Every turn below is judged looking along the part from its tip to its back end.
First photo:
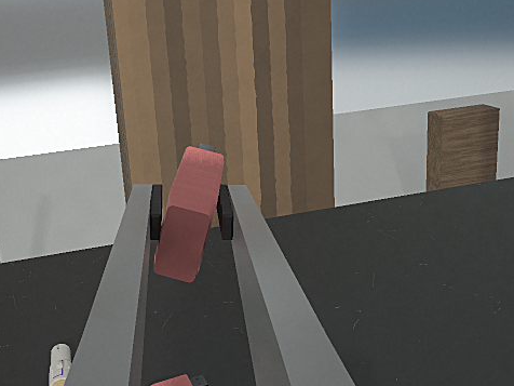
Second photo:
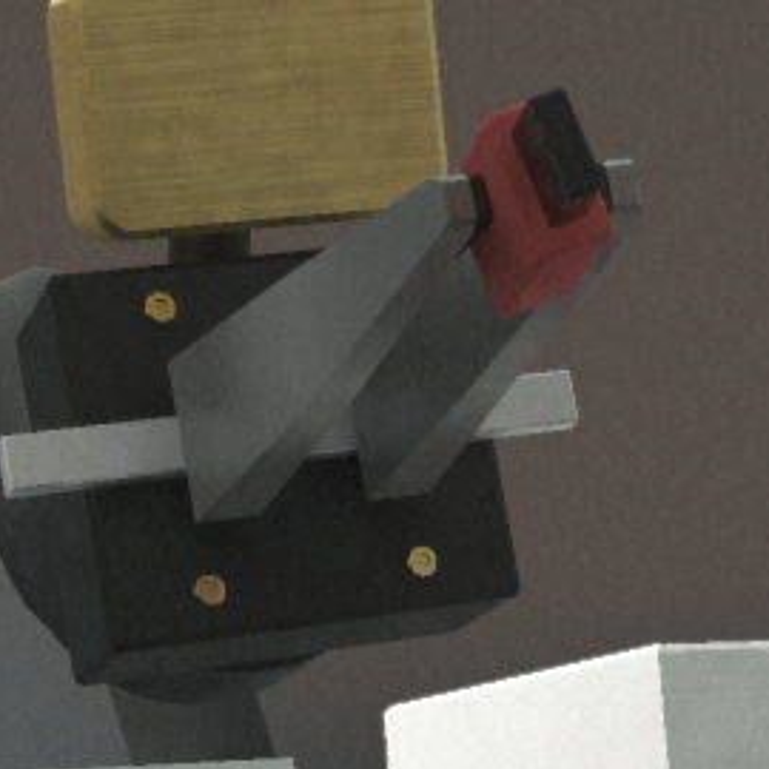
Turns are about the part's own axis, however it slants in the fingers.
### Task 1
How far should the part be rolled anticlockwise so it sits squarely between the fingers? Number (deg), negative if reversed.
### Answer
-12
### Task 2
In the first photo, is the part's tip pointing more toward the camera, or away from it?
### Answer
away
